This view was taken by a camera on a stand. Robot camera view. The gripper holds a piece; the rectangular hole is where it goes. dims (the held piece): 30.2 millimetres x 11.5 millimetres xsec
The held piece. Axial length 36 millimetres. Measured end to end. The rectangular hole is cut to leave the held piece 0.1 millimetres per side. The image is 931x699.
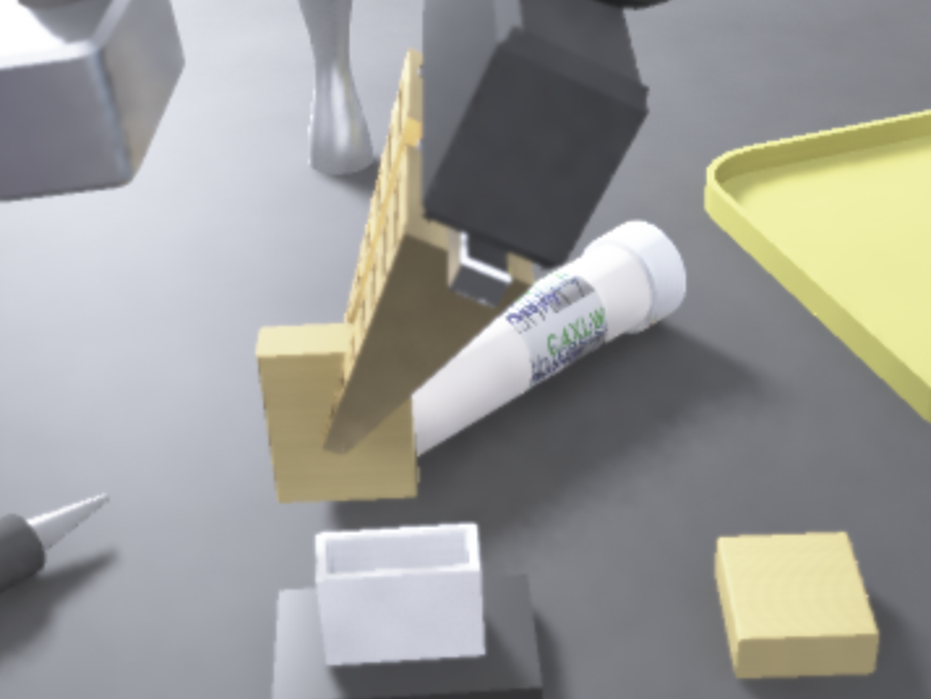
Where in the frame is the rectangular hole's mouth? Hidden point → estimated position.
(397, 550)
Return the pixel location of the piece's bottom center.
(348, 484)
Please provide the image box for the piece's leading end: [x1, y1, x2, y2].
[276, 466, 418, 503]
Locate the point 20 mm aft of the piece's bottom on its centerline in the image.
(339, 406)
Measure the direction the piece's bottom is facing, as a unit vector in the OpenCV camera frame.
[0.05, 0.77, 0.63]
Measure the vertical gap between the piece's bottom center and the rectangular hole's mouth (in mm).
8.2
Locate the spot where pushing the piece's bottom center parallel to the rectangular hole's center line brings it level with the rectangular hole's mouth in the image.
(351, 515)
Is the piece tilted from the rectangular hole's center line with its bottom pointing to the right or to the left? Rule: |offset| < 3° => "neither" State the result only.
neither
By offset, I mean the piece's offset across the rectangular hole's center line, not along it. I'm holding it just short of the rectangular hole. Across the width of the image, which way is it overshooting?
To the left.
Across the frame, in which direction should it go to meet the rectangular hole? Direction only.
right
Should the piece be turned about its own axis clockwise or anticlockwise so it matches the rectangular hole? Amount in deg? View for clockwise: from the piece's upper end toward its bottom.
2° anticlockwise
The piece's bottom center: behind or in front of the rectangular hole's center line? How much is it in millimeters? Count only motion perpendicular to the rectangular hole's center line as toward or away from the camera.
14.3 mm behind
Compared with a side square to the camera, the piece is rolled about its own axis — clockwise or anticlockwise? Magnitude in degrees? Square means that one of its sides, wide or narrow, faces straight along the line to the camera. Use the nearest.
6° clockwise
